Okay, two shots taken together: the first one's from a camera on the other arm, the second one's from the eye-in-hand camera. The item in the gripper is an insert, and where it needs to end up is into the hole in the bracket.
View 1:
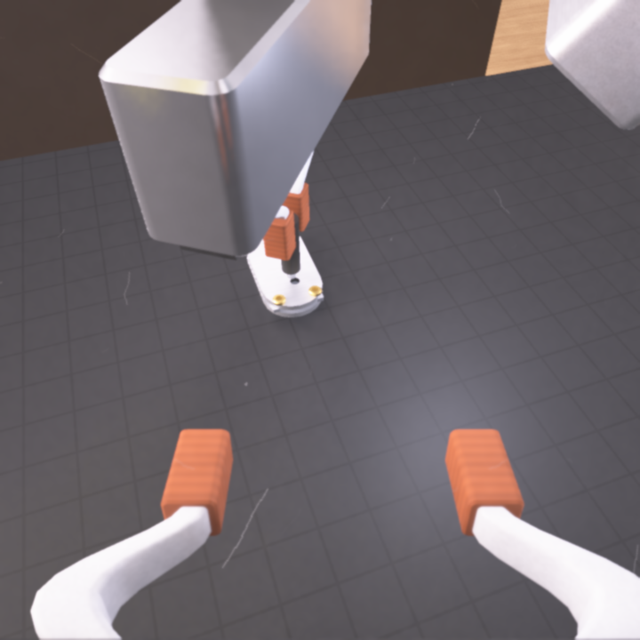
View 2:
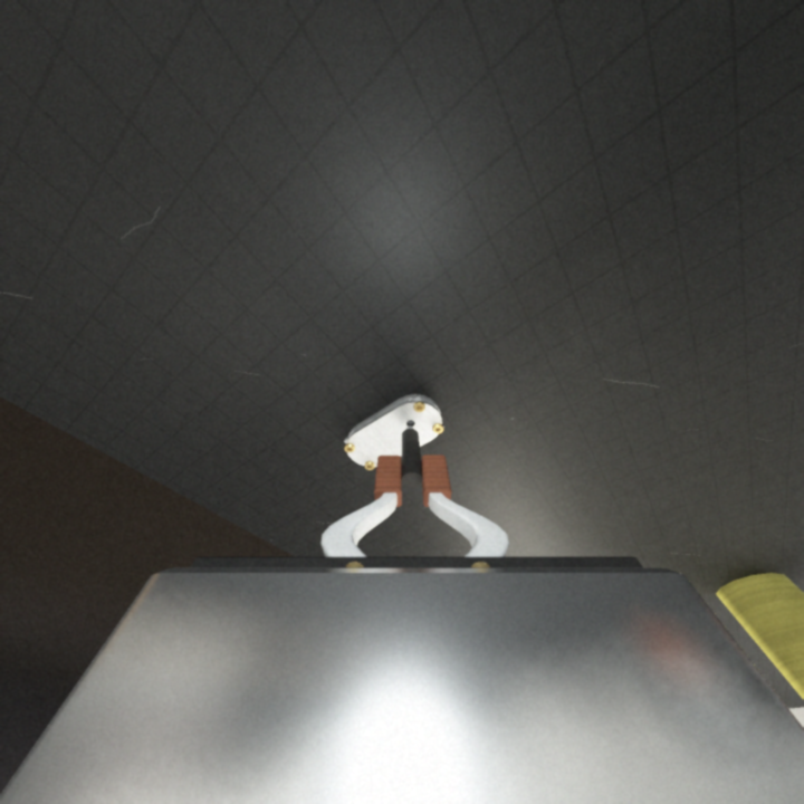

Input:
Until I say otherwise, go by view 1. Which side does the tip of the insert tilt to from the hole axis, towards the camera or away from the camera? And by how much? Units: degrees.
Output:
0°
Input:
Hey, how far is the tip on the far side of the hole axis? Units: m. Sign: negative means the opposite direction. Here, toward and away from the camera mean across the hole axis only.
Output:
0.0011
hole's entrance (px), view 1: (294, 280)
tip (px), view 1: (291, 275)
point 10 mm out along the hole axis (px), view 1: (294, 265)
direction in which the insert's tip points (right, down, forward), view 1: [0.00, 0.66, 0.75]
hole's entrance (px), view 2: (410, 423)
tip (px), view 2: (409, 429)
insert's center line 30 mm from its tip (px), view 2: (411, 474)
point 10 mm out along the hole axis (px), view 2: (411, 436)
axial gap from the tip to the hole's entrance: 0.0024 m
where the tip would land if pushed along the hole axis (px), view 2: (409, 426)
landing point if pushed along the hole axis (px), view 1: (291, 279)
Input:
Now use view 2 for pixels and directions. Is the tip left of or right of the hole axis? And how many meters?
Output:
left, 0.0006 m
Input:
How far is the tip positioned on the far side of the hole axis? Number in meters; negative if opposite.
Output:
0.0017
